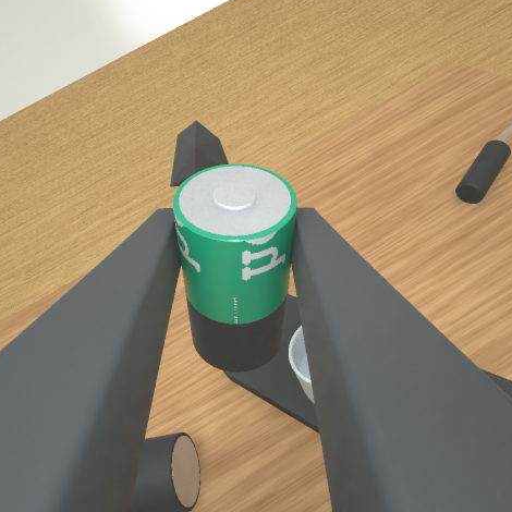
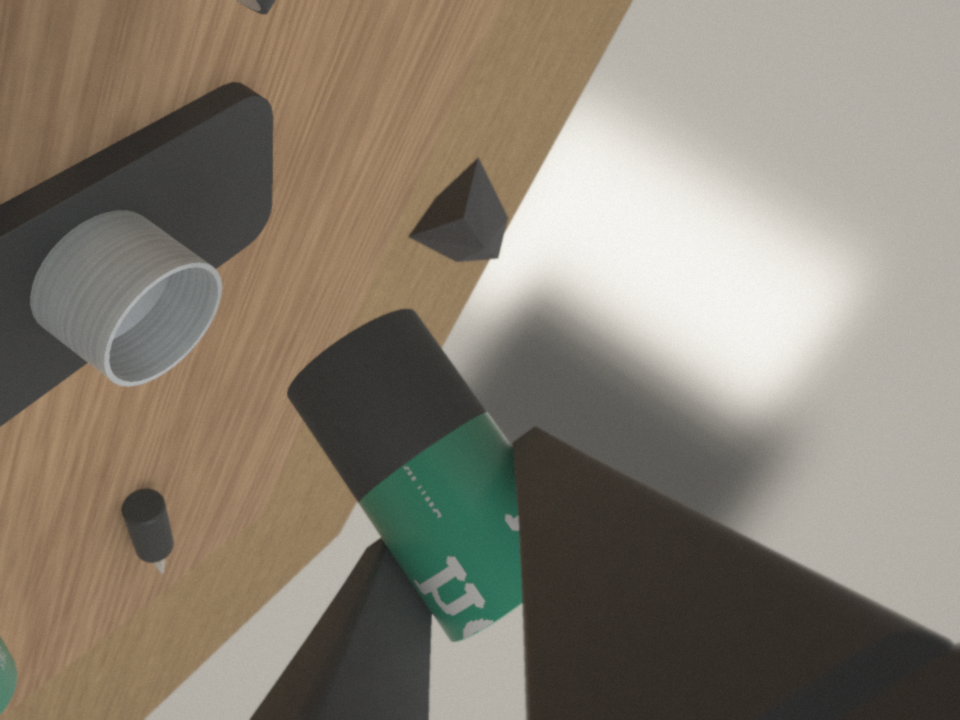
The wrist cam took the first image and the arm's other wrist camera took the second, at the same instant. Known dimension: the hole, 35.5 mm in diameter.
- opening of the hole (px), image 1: [329, 347]
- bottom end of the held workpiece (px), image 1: [237, 332]
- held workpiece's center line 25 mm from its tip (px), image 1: [236, 286]
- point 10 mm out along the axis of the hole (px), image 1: [324, 335]
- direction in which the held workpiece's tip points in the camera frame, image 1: [0.00, 0.71, 0.70]
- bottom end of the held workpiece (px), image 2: [352, 353]
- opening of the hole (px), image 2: [167, 325]
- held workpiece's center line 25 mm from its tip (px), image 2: [417, 448]
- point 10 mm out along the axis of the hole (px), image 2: [196, 347]
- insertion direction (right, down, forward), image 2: [-0.81, -0.56, 0.16]
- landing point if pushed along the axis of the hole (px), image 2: [174, 226]
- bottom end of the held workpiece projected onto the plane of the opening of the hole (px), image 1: [278, 398]

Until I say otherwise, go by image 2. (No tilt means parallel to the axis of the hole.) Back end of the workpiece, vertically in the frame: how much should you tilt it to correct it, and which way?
18.9°, up

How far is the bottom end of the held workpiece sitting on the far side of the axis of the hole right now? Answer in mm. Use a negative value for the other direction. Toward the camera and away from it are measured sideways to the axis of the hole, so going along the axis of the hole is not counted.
-25.5

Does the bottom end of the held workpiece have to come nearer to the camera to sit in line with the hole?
no

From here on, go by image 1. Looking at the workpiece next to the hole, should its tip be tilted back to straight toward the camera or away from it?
Its tip should be tilted back toward the camera.

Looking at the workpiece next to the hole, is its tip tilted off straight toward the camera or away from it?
Its tip is tilted off away from the camera.
